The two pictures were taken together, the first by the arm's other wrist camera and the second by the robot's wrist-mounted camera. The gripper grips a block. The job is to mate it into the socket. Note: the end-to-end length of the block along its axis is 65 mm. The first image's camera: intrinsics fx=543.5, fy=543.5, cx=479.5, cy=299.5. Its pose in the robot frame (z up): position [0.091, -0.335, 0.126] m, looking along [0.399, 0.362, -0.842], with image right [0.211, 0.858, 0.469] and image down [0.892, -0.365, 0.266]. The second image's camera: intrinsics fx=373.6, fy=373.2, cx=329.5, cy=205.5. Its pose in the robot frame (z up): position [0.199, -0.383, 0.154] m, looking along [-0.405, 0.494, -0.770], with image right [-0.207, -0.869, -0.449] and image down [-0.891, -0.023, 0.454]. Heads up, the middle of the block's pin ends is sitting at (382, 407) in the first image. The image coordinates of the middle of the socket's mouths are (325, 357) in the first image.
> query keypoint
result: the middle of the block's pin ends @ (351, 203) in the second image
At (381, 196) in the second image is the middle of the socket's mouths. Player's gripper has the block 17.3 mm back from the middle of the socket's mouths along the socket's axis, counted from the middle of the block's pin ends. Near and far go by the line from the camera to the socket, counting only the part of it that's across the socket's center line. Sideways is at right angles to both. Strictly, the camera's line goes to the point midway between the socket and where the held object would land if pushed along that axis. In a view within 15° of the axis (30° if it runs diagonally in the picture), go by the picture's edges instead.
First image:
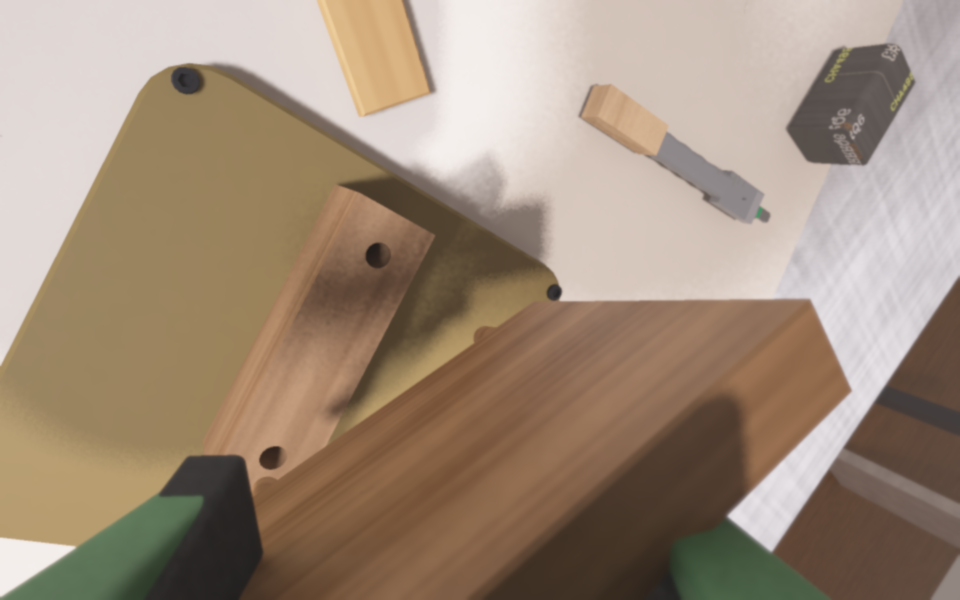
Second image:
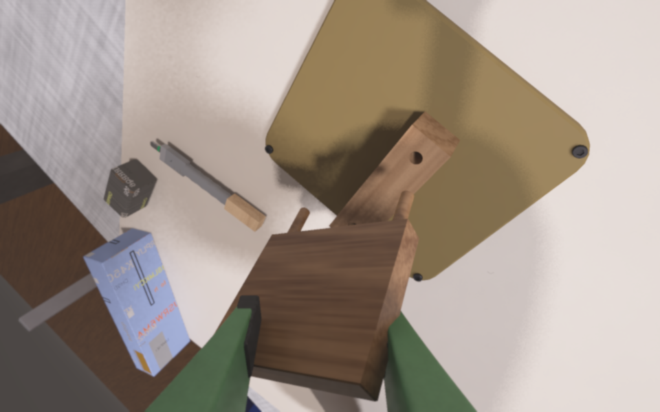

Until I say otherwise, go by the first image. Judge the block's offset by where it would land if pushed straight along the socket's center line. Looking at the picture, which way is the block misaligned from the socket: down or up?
Down
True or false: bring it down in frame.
False
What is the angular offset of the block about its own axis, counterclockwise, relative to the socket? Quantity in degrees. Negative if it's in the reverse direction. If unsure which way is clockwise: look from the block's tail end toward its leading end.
-34
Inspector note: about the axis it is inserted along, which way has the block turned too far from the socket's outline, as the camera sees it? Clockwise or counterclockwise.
clockwise
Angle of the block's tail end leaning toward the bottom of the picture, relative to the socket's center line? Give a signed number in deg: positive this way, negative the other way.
-17
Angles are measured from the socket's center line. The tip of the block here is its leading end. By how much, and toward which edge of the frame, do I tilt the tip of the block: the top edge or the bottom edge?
17° toward the top edge
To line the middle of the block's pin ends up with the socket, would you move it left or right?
Left
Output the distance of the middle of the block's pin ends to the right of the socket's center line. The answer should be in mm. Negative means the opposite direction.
+5.6
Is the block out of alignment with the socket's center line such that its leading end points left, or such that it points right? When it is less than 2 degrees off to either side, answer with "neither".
Right
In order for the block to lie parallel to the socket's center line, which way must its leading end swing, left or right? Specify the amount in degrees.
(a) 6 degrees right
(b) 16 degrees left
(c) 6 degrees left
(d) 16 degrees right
c
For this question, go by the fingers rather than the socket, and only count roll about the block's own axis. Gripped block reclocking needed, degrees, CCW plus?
-31°
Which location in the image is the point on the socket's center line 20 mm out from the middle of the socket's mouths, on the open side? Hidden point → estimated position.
(353, 400)
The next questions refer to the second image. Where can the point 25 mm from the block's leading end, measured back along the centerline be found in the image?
(328, 256)
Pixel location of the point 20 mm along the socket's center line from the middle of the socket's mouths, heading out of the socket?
(362, 219)
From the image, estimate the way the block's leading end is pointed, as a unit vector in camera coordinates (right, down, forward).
[0.34, -0.70, 0.62]
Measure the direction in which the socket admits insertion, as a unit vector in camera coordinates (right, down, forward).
[0.45, -0.45, 0.77]
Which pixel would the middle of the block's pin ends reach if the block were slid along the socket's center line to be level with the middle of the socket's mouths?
(369, 183)
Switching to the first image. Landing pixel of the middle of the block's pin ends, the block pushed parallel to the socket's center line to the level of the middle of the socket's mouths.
(355, 370)
